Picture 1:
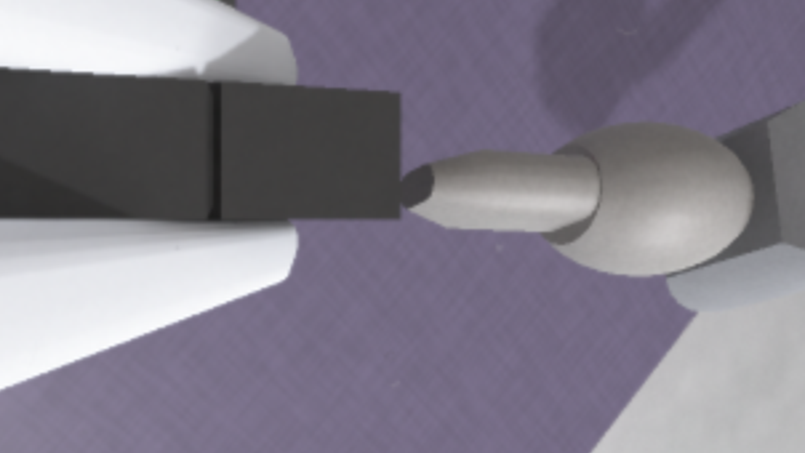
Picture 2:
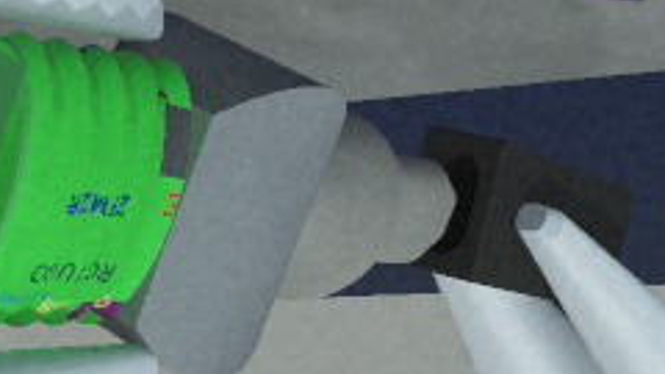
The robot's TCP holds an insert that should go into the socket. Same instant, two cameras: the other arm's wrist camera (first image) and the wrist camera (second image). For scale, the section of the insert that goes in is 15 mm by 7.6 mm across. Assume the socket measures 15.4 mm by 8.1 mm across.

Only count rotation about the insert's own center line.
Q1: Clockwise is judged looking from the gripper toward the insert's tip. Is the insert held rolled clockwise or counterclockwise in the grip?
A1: clockwise
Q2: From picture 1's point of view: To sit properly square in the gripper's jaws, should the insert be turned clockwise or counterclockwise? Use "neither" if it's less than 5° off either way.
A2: clockwise
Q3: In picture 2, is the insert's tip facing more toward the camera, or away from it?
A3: away
